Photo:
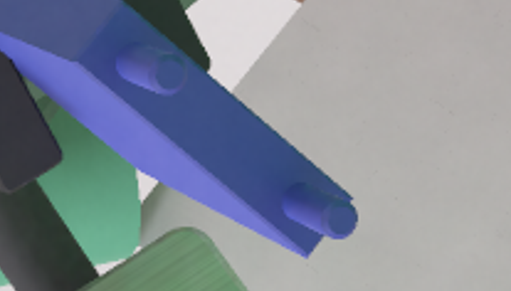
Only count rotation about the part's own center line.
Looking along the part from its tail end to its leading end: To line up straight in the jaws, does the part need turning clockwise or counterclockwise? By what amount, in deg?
21° counterclockwise

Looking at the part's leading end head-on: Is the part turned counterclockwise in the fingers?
yes
